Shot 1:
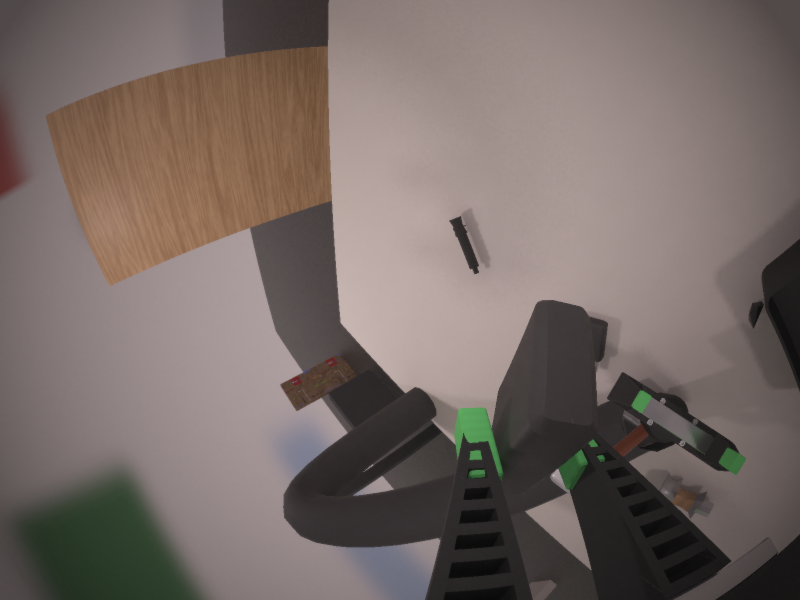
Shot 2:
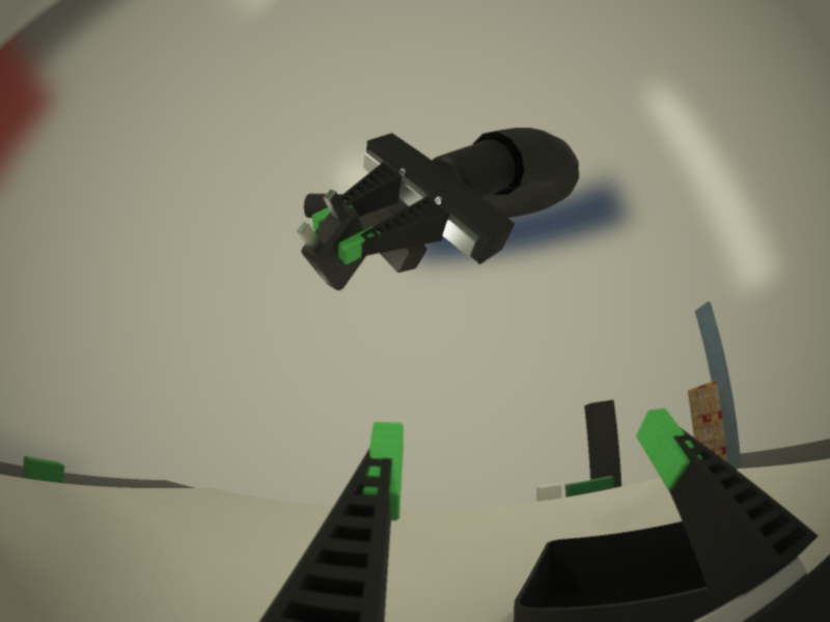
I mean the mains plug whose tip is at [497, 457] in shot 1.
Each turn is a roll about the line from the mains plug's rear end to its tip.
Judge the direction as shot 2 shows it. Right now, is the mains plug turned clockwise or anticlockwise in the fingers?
Anticlockwise
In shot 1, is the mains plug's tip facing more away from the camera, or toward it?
Away
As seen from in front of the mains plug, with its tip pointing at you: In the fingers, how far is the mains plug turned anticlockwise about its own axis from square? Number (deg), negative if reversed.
16
